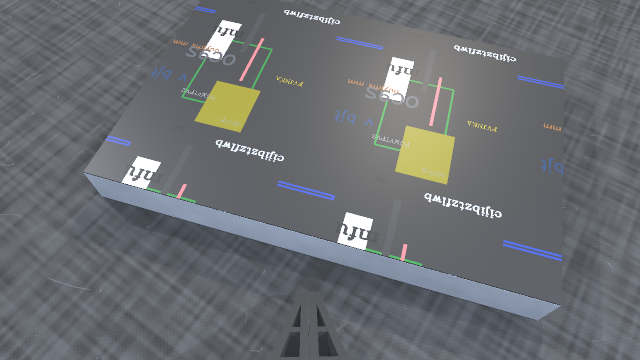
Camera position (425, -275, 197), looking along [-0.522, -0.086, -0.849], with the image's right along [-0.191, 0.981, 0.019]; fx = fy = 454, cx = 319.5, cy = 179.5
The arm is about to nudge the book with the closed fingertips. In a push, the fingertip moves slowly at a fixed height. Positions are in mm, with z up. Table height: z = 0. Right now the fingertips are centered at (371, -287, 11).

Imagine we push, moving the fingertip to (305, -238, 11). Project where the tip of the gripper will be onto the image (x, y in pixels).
(436, 190)

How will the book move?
It slides, and turns counterclockwise by about 25° (seen from above).
